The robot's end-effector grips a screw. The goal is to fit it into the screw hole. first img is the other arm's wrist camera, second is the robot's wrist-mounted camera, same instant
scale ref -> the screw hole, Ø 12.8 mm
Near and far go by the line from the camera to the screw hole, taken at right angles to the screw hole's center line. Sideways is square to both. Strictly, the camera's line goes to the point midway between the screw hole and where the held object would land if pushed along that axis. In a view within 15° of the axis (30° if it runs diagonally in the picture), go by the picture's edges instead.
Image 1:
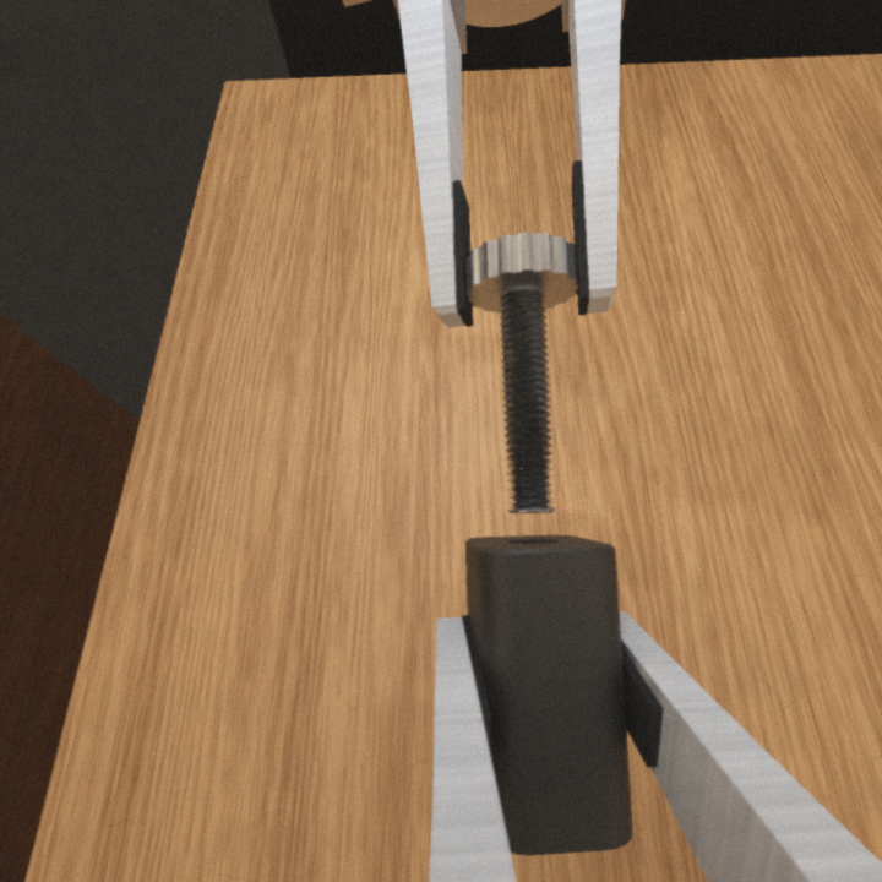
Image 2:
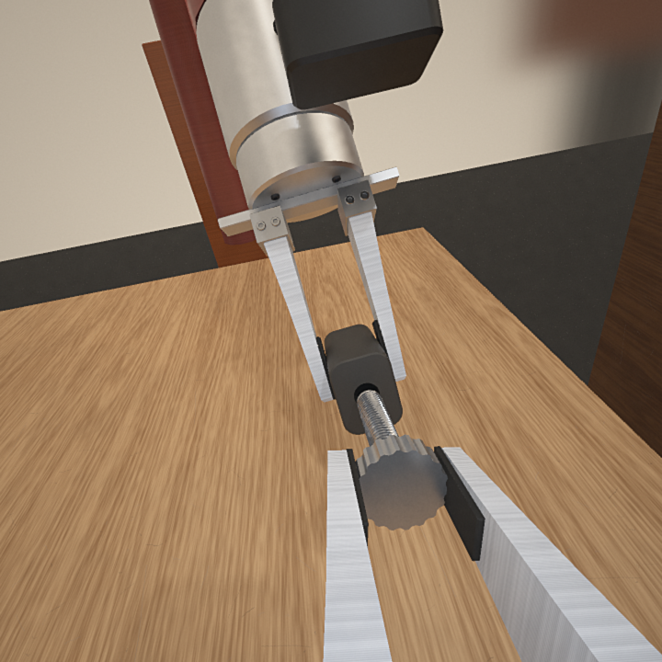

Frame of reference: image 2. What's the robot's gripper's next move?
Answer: It's lined up and straight, so guide it straight in.
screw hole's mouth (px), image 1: (532, 541)
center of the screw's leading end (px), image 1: (531, 512)
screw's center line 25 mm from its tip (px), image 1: (527, 411)
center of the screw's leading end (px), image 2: (369, 401)
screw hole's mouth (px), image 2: (366, 395)
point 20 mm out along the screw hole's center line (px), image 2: (373, 414)
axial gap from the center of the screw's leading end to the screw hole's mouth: 7.0 mm
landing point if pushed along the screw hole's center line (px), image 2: (366, 395)
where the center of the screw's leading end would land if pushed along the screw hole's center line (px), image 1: (532, 541)
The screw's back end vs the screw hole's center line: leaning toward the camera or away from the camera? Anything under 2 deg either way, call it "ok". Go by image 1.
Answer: ok
